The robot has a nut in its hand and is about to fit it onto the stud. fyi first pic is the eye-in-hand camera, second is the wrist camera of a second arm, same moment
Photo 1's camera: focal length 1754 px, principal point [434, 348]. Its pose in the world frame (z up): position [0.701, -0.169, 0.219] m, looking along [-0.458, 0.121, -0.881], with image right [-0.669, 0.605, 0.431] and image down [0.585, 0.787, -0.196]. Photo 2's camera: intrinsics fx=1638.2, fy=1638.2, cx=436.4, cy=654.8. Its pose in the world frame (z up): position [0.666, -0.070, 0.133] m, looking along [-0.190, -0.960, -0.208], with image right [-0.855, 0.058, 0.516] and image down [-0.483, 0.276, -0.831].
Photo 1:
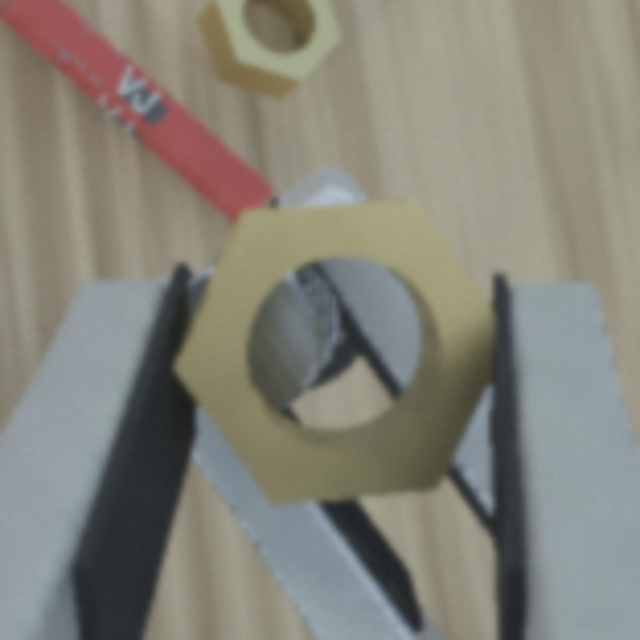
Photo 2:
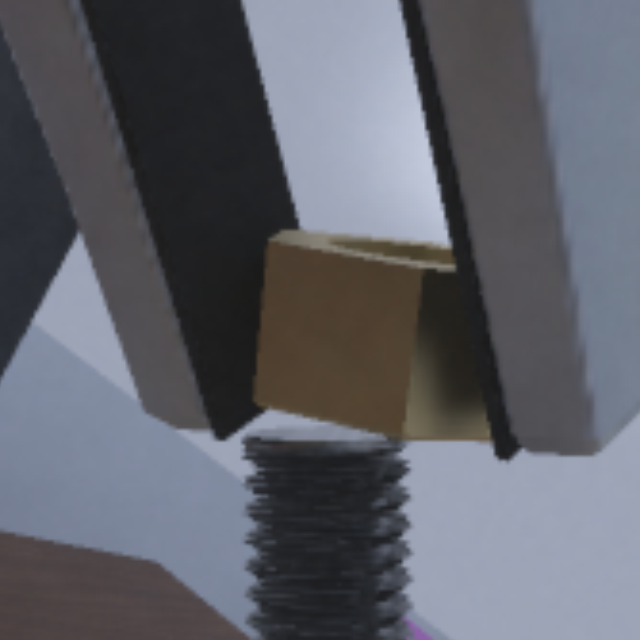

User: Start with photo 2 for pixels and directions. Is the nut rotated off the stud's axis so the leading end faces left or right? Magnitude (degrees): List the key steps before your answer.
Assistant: Leading end at [407, 410]
10 mm back along its center line: [429, 224]
If it were straight, that would be at [406, 223]
The difference has a component of 22.3 px right
At about 18.68 px/mm, that's 22.3 / 18.68 = 1.2 mm
Its back end leans asin(1.2 / 10) = 7° that way, so its leading end points left
=> 7 deg left

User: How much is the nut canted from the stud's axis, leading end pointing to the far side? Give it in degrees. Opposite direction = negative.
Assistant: 5

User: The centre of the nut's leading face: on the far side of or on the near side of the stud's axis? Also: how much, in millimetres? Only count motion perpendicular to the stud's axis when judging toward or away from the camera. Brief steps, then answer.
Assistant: Leading end at [407, 410], stud at [326, 433]
Gap along the axis ≈ 1.5 mm
Pushed straight on, it lands at [407, 437]
Its miss has a component of 5.1 px to the near side
Scale that way ≈ 1.65 px/mm
Offset = 5.1 / 1.65 = 3.1 mm
=> 3.1 mm to the near side

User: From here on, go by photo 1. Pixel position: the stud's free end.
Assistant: [242, 341]

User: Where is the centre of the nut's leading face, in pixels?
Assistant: [331, 340]

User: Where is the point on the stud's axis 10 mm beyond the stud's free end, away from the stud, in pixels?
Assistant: [220, 357]

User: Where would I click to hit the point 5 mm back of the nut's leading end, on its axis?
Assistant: [338, 347]

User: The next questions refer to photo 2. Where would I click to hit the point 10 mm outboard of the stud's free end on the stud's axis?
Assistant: [323, 252]

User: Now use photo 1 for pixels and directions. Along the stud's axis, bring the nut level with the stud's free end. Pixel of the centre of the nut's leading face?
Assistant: [332, 337]

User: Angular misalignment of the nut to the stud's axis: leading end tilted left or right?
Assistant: Left

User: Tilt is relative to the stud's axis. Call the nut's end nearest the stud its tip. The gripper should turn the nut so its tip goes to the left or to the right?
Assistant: So the tip goes to the right.
